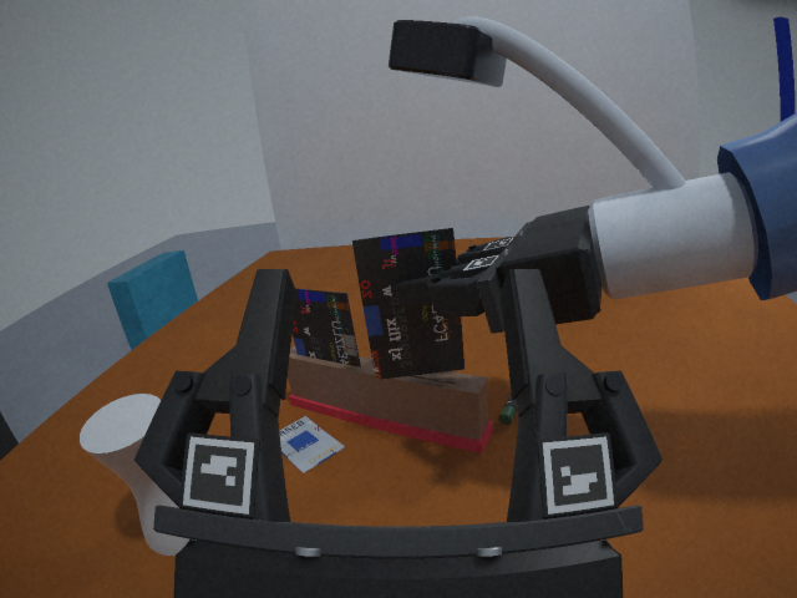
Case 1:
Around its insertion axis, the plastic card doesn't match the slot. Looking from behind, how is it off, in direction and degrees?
Counter-clockwise by 28°
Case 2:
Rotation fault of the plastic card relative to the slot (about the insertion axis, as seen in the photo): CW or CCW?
CCW
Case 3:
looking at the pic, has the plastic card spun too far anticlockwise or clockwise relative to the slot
anticlockwise
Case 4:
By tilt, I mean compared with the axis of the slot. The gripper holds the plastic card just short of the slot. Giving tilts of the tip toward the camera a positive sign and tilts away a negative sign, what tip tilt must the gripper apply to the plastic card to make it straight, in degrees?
-2°
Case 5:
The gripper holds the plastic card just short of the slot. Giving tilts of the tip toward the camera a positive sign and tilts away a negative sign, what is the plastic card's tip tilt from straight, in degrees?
+2°
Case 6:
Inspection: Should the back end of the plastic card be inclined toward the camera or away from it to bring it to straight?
The back end should be inclined 2° toward the camera.
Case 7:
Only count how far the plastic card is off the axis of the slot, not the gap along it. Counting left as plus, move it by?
3.8 mm
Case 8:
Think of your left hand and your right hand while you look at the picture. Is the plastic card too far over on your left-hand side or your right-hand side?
It's too far over on the right-hand side.
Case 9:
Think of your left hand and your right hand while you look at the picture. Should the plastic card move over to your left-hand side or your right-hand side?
It should move over to the left-hand side.
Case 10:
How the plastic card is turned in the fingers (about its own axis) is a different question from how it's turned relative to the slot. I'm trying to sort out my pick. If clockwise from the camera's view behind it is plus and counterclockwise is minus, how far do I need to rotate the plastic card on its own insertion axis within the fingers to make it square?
28°
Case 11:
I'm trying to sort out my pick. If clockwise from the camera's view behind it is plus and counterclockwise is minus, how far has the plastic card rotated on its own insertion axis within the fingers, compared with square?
-28°
